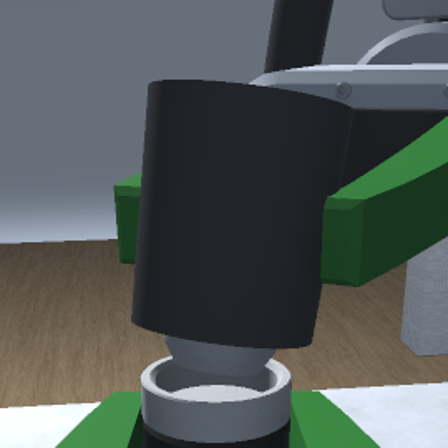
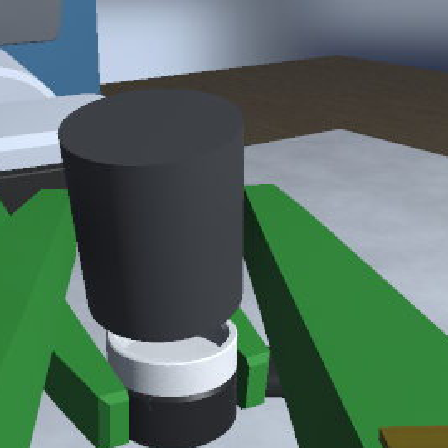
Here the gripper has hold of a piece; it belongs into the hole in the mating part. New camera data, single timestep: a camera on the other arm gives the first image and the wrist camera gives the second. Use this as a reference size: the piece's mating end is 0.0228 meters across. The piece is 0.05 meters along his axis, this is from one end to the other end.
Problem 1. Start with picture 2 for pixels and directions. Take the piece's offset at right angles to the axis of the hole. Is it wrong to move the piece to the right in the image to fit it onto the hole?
No
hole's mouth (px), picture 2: [171, 330]
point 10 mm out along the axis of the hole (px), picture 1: [215, 327]
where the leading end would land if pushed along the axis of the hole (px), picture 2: [167, 327]
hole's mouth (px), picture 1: [216, 374]
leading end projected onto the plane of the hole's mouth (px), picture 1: [217, 377]
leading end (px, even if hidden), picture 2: [166, 317]
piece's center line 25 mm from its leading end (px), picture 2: [159, 228]

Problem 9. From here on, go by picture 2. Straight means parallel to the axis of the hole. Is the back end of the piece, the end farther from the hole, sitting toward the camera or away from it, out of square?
Toward the camera
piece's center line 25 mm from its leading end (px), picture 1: [233, 240]
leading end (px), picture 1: [217, 365]

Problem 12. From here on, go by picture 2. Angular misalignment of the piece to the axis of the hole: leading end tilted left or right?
right

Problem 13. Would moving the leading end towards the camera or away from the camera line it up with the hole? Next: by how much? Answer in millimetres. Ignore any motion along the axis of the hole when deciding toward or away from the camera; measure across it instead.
1.8 mm towards

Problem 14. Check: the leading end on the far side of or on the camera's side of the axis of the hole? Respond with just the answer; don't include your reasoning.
far side

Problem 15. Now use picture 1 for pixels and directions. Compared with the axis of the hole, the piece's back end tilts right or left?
right

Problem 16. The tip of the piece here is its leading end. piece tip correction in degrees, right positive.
7
